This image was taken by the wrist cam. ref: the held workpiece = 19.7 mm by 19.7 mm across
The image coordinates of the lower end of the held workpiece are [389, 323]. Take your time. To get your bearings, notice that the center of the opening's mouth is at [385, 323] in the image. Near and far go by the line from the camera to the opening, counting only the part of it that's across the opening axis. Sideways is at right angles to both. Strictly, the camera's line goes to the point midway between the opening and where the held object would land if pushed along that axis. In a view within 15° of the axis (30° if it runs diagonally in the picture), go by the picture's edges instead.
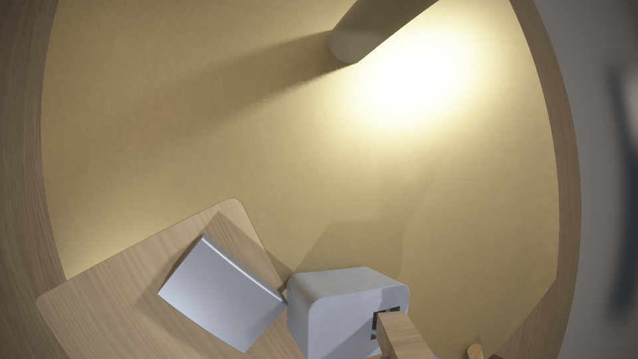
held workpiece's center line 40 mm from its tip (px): [405, 355]
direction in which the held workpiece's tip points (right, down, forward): [0.01, 0.00, 1.00]
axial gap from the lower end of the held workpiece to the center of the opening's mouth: 4 mm
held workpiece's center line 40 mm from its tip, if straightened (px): [427, 348]
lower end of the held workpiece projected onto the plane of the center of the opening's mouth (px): [386, 321]
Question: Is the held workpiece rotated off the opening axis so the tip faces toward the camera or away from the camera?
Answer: away
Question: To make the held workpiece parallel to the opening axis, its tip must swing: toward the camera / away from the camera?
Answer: toward
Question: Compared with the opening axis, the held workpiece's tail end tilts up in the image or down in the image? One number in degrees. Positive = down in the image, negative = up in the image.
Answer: 15
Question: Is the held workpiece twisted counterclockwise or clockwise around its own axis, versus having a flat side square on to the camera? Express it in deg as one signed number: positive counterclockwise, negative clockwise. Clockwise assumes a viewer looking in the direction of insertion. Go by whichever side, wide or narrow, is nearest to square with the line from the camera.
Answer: -27
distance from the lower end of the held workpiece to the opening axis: 2 mm
